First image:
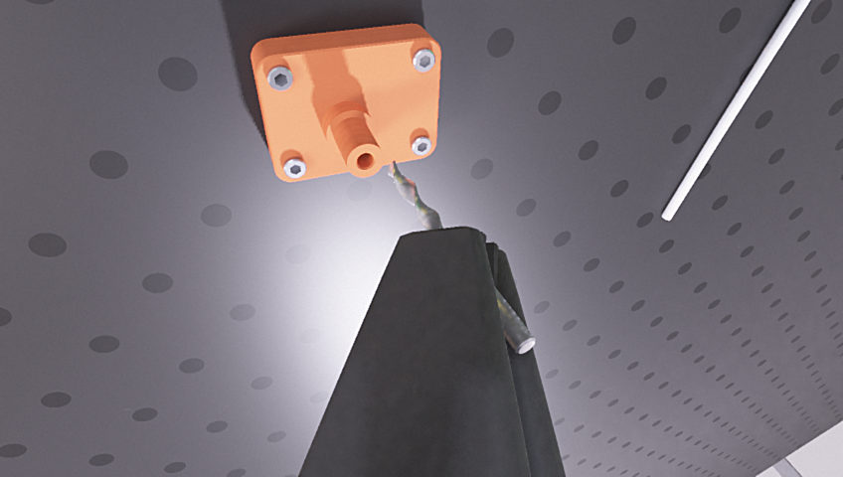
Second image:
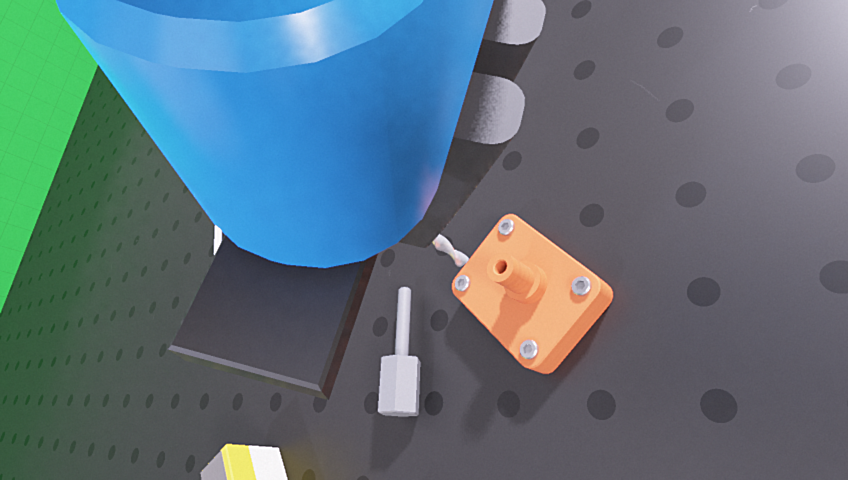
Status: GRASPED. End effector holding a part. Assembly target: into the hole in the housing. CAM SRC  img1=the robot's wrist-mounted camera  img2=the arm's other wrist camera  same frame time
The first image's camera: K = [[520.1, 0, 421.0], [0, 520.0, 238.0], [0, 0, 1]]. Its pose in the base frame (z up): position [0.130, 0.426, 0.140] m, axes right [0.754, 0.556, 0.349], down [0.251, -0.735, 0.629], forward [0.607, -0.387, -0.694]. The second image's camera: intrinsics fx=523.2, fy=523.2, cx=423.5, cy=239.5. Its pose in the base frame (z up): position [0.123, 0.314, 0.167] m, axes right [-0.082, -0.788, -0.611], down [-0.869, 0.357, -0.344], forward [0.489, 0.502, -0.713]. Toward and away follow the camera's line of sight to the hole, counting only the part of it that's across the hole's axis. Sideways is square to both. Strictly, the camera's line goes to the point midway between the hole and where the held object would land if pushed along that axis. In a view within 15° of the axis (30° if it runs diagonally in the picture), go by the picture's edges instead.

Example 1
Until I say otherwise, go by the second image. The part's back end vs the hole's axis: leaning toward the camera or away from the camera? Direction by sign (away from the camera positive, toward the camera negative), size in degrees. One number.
7

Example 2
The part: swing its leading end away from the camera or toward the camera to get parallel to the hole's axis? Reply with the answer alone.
away

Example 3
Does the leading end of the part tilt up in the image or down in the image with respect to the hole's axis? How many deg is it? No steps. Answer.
down, 8 degrees

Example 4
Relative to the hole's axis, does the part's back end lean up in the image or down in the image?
up

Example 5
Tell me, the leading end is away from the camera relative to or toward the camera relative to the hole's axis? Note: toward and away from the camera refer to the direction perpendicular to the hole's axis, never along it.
away

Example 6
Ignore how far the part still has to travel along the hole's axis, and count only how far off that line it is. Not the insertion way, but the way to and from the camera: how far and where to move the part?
3.9 mm closer to the camera
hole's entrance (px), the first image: (365, 161)
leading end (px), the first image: (391, 167)
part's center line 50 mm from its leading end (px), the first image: (517, 335)
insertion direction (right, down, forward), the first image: [-0.35, -0.63, 0.69]
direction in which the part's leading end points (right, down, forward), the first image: [-0.48, -0.67, 0.57]
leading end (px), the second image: (463, 262)
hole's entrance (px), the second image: (500, 267)
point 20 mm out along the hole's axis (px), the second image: (465, 245)
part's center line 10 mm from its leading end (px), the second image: (444, 246)
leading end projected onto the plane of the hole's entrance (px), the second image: (484, 274)
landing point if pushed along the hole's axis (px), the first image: (376, 141)
